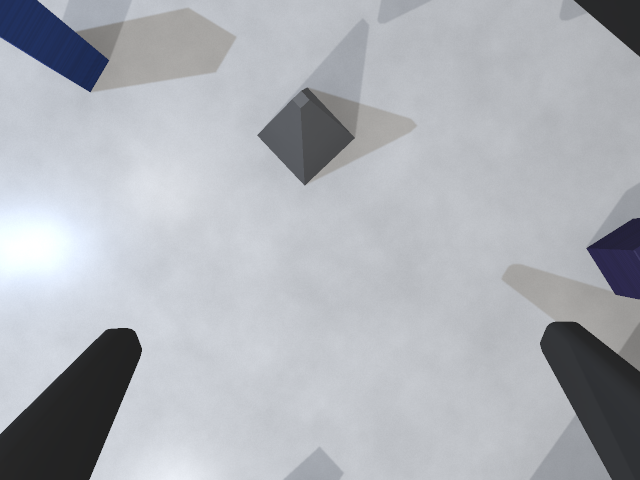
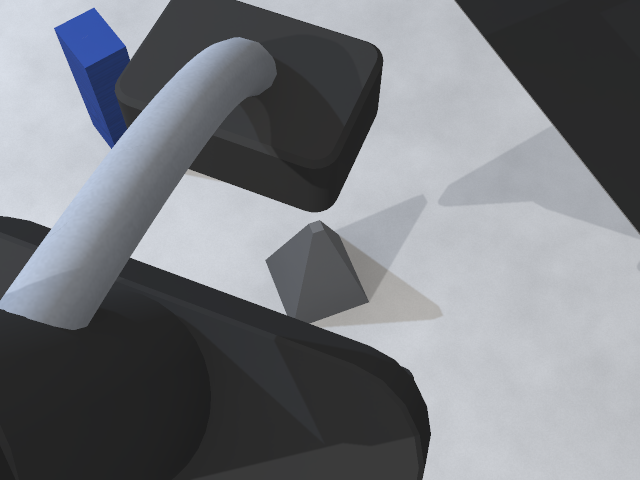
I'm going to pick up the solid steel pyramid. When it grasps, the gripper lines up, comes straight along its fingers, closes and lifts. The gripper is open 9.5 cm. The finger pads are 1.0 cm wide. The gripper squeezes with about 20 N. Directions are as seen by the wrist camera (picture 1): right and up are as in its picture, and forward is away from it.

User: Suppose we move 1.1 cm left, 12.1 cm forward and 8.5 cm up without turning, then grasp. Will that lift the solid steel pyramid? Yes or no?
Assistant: No

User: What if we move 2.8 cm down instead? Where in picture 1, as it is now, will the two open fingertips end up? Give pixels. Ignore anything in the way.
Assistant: [139, 460] and [543, 454]

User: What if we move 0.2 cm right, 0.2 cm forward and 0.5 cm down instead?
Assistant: [149, 360] and [544, 354]

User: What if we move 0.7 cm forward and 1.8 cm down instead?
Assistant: [153, 402] and [526, 396]

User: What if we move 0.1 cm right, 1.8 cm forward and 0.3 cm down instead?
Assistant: [176, 335] and [508, 330]

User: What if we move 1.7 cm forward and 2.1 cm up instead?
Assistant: [169, 251] and [505, 245]

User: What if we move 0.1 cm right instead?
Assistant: [144, 340] and [548, 334]

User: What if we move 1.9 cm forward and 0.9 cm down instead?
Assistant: [172, 351] and [501, 346]
